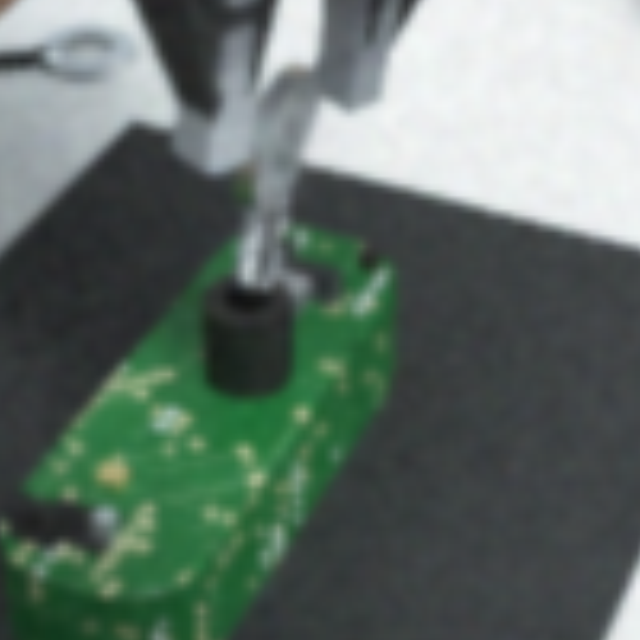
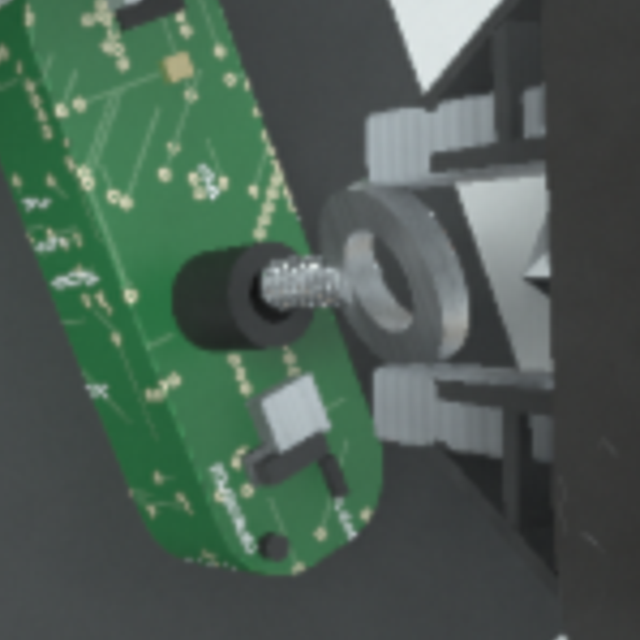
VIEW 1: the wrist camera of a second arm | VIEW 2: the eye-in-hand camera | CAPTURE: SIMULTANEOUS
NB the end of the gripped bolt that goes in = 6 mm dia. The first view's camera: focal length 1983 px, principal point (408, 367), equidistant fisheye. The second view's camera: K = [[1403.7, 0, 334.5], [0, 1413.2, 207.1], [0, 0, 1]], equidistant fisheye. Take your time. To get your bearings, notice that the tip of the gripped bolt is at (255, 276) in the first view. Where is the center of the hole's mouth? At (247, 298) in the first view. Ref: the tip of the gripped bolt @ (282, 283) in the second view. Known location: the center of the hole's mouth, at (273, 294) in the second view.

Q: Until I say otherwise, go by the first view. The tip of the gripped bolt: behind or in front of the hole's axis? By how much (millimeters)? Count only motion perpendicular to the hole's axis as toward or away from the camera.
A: 2 mm in front
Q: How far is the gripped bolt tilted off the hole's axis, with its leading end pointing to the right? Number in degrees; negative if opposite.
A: -6.9
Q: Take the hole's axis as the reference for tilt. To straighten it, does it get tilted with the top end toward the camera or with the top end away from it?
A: Top away
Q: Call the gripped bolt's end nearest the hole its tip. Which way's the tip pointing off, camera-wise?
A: Away from the camera.
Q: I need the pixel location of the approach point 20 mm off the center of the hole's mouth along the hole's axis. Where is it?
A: (247, 180)
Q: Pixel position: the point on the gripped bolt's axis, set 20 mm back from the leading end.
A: (273, 163)
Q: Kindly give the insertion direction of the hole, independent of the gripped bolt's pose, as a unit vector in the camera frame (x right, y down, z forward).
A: [-0.05, 0.79, 0.61]
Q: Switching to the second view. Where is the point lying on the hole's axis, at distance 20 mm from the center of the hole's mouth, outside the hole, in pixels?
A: (376, 282)
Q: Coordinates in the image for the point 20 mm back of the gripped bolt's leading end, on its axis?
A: (369, 276)
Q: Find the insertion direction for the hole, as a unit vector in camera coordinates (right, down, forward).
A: [-0.61, 0.11, 0.78]
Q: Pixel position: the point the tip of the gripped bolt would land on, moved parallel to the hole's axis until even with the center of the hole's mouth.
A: (256, 287)
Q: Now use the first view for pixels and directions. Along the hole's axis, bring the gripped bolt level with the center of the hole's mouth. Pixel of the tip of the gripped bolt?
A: (255, 308)
